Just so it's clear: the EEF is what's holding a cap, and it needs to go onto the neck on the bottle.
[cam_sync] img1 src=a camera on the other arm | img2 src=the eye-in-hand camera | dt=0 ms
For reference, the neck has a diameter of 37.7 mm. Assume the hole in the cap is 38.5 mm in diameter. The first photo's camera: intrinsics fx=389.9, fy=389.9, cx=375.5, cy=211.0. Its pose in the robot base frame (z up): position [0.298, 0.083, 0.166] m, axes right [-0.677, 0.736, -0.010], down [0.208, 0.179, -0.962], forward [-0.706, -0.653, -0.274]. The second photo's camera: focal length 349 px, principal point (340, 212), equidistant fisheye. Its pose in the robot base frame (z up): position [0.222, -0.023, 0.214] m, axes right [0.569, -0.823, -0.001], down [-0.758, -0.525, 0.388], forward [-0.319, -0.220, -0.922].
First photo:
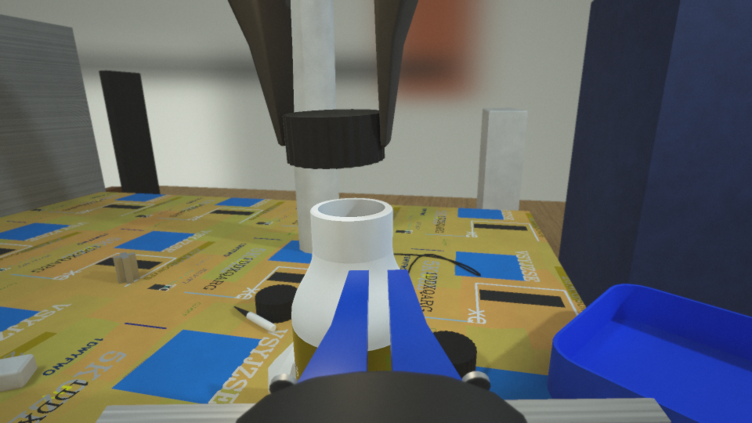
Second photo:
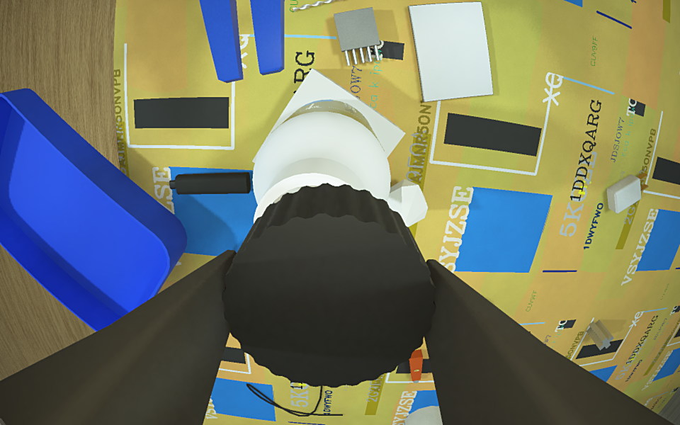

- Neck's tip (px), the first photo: (351, 207)
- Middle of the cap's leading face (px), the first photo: (336, 158)
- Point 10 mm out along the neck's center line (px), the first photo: (351, 186)
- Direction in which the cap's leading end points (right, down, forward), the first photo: [0.03, 0.95, 0.32]
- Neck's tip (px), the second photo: (313, 233)
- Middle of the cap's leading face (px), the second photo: (330, 267)
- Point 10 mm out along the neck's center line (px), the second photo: (310, 249)
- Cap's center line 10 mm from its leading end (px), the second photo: (329, 289)
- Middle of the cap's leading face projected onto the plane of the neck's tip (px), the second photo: (332, 228)
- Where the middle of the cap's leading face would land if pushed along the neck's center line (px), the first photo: (338, 208)
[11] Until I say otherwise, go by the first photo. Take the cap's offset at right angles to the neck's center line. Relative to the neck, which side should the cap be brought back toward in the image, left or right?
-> Right
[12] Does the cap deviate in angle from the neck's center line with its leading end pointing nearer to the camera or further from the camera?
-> Further
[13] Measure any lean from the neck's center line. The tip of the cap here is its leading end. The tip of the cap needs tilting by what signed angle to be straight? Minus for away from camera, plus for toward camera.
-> +3°
